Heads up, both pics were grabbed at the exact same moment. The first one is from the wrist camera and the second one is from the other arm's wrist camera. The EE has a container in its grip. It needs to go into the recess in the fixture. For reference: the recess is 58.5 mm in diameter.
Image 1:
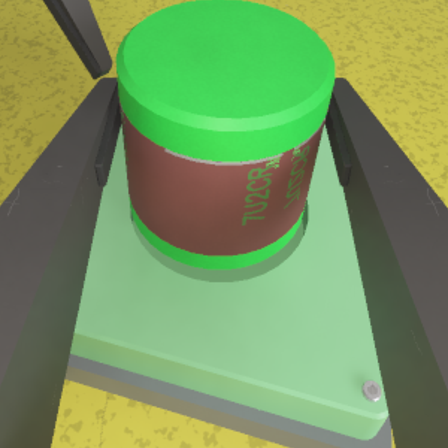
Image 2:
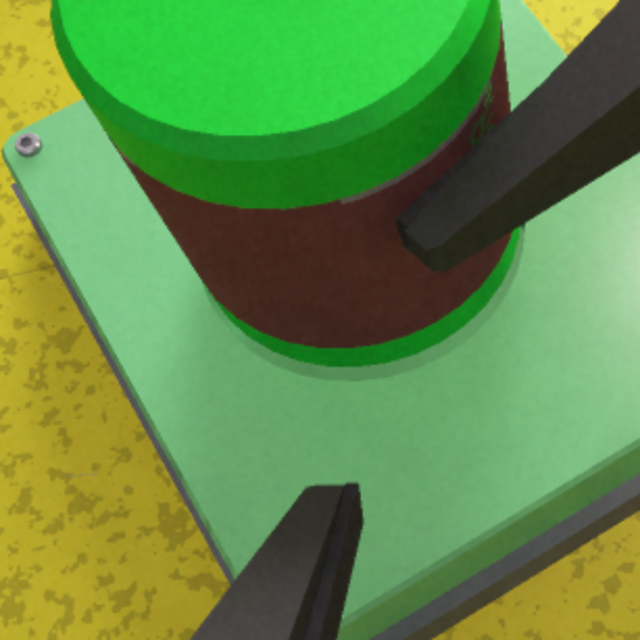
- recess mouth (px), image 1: (219, 200)
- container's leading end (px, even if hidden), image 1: (217, 195)
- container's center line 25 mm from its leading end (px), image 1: (220, 140)
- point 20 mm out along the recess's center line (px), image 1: (222, 158)
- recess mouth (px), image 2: (360, 232)
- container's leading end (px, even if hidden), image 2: (361, 227)
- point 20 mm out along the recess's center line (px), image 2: (336, 161)
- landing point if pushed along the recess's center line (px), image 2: (364, 235)
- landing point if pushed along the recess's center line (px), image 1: (216, 200)
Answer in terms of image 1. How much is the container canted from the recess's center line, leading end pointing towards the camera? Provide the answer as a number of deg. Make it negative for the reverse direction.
0
